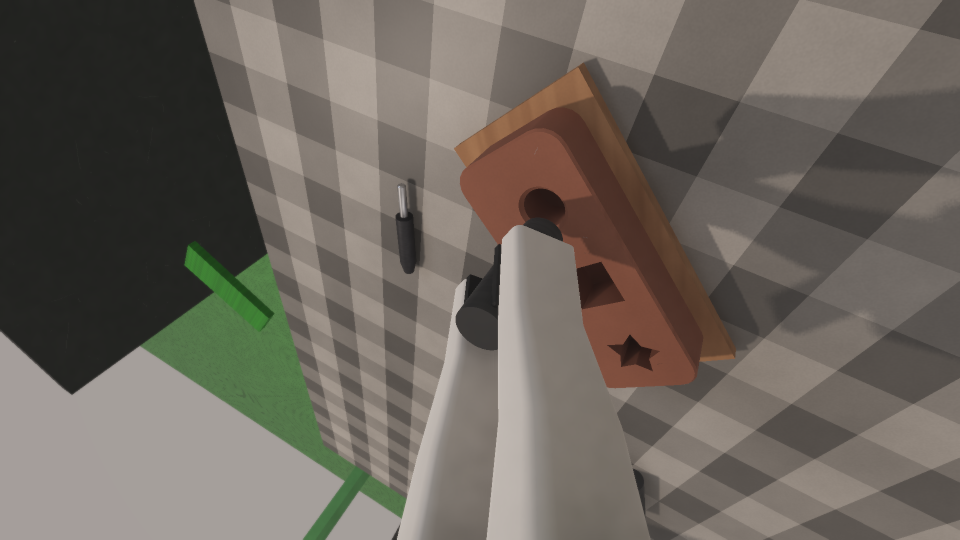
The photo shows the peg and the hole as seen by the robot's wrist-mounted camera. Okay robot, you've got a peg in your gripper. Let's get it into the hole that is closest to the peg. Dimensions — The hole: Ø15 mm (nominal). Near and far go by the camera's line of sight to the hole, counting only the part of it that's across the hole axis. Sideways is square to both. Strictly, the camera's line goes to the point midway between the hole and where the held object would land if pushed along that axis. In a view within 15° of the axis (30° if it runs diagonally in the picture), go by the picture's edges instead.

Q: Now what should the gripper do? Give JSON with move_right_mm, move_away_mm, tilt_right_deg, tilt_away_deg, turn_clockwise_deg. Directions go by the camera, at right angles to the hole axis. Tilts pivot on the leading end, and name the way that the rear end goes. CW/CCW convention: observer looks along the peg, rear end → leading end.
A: {"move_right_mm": -4.8, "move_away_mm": -1.8, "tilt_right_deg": 0, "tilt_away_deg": 3, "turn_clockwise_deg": 0}
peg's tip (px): (541, 237)
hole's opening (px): (542, 210)
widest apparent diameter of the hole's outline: 44 px
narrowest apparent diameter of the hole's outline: 35 px
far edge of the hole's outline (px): (533, 224)
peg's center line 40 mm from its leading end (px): (490, 314)
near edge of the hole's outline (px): (553, 195)
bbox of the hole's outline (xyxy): [522, 190, 563, 229]
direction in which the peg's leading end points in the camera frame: [0.44, -0.57, 0.70]
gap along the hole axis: 9.8 mm
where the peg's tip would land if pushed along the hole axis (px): (551, 221)
